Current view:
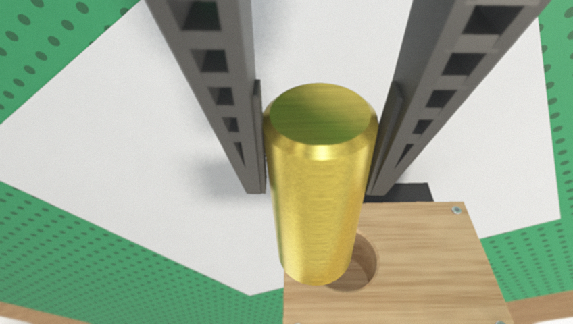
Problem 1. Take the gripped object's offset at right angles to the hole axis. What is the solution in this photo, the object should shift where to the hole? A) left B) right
B

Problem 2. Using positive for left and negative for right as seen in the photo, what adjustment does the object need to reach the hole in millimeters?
-11.7 mm

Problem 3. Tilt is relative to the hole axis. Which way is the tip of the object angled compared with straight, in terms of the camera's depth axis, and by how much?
Toward the camera, 2.3°

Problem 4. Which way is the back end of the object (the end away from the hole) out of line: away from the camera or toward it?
Away from the camera

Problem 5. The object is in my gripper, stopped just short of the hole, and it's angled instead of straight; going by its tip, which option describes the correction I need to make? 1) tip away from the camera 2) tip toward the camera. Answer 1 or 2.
1

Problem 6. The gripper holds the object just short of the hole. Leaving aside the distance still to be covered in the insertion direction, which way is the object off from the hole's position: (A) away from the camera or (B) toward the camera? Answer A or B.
B

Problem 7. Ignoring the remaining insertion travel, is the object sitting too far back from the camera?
No.
